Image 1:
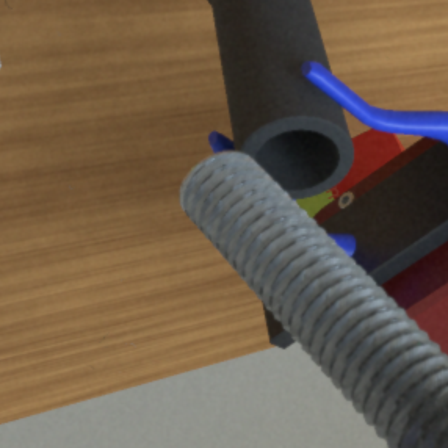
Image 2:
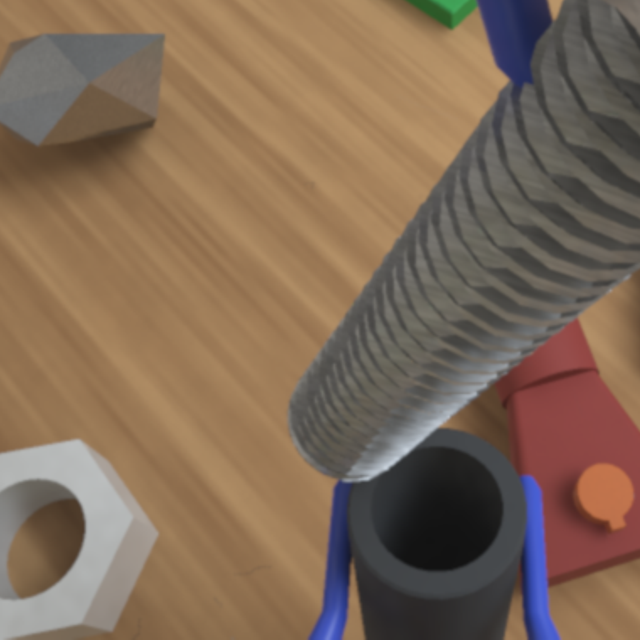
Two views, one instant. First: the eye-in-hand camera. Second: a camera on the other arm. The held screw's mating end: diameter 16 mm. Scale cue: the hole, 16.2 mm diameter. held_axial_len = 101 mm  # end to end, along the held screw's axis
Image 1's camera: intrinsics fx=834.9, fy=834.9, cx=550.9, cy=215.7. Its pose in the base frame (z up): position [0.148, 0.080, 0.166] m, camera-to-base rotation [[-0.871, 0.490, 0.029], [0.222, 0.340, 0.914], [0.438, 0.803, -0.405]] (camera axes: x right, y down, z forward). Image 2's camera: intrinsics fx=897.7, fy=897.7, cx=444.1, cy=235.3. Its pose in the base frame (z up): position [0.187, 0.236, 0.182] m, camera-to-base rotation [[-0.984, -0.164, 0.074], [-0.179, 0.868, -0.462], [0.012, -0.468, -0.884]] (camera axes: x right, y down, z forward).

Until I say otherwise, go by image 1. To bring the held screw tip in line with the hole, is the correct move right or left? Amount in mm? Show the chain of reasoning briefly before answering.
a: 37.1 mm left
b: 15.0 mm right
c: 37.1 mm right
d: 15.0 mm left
Tip at [217, 184], hole at [297, 161]
Gap along the axis ≈ 3.8 mm
Pushed straight in, it lands at [216, 170]
Its miss has a component of 82.1 px left
Scale that way ≈ 5.48 px/mm
Offset = 82.1 / 5.48 = 15.0 mm
Answer: b

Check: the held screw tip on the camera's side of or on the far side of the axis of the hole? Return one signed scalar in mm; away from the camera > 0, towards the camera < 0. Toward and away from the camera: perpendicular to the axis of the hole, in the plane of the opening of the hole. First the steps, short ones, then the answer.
Image 1: tip at [217, 184], hole at [297, 161]
Image 2: tip at [346, 419], hole at [437, 506]
Let g be the gap along the axis, d the offset away from image 1's camera, and s the offset to the right in image 1
s ≈ -15.0 mm
In image 1 it looks 1.4 mm out along the axis: 0.69 g + 0.72 d + 0.05 s = 1.4
In image 2 it looks 10.2 mm out along the axis: 0.42 g - 0.73 d - 0.54 s = 10.2
Solving: g = 3.8 mm, d = -0.7 mm
Answer: -0.7

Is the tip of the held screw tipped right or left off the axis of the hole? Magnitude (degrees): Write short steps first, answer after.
Tip at [217, 184]
50 mm back along its center line: [376, 354]
If it were straight, that would be at [250, 415]
The difference has a component of 135.3 px right
At about 6.79 px/mm, that's 135.3 / 6.79 = 19.9 mm
Its back end leans asin(19.9 / 50) = 23° that way, so its tip points left
Answer: Left, 23°

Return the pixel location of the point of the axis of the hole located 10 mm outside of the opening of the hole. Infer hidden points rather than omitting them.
[306, 197]

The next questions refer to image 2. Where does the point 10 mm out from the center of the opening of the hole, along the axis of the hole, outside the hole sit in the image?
[438, 467]

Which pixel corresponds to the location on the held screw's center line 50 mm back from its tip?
[514, 242]

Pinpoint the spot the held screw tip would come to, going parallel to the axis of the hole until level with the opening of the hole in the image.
[348, 434]

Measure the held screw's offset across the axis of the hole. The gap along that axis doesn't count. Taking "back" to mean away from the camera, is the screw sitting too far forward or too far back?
too far back
